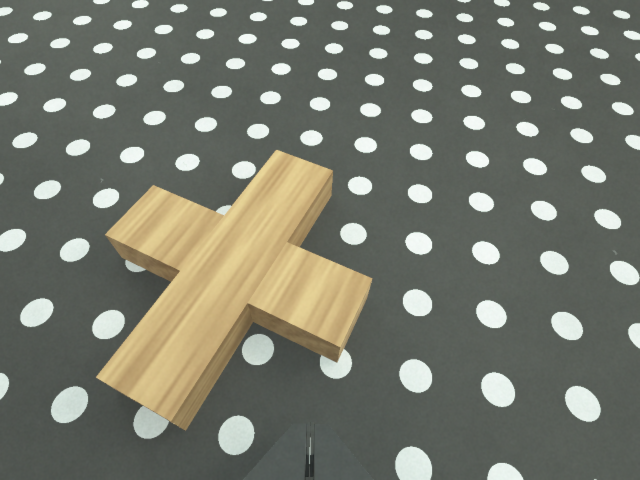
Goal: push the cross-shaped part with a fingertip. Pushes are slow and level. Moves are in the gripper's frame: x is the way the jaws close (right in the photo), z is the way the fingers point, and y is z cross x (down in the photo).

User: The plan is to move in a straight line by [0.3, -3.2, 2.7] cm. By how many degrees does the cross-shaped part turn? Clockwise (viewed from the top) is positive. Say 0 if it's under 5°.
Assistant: -16

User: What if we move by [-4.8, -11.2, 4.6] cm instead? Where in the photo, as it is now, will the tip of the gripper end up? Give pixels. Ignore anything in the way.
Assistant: [194, 84]
